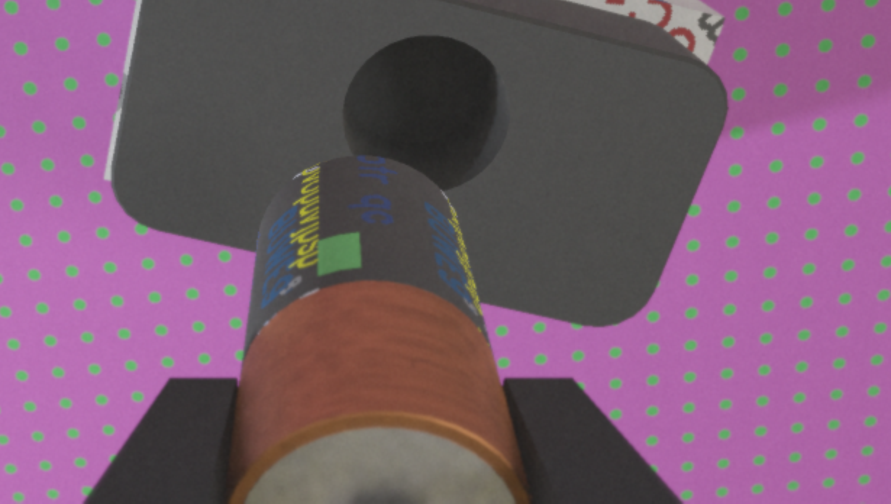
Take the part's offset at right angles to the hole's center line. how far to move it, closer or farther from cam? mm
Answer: closer, 3 mm
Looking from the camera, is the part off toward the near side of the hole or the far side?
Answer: Far side
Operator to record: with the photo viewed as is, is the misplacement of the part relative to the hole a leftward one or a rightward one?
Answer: Leftward
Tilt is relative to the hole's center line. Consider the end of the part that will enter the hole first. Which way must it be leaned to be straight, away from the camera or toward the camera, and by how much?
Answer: Away from the camera, 2.1°
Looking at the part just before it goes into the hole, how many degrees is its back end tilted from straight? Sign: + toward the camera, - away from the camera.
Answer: -2.1°
